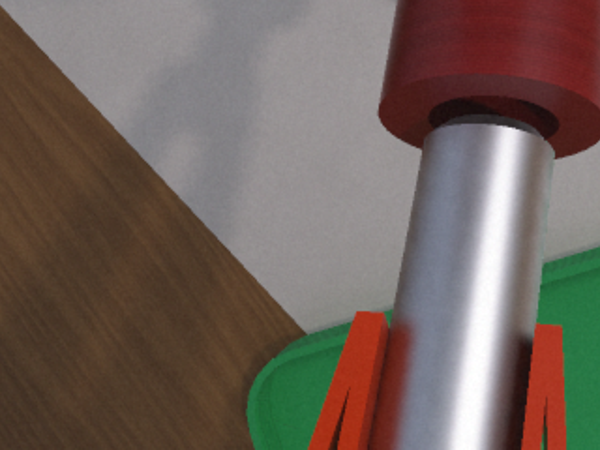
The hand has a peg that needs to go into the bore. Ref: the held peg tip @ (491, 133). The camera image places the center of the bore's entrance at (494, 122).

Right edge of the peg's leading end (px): (539, 138)
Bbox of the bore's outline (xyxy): [428, 95, 559, 146]
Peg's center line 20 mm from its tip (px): (466, 304)
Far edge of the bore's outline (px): (491, 146)
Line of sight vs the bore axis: 68°
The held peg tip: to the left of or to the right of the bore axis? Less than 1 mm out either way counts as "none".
none
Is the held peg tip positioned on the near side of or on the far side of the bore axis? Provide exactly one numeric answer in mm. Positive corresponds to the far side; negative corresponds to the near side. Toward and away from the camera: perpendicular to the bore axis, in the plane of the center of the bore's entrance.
0.0
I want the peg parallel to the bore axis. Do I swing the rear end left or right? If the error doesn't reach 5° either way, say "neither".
neither
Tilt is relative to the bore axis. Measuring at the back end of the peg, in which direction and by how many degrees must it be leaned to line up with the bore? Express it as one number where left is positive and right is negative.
-2°
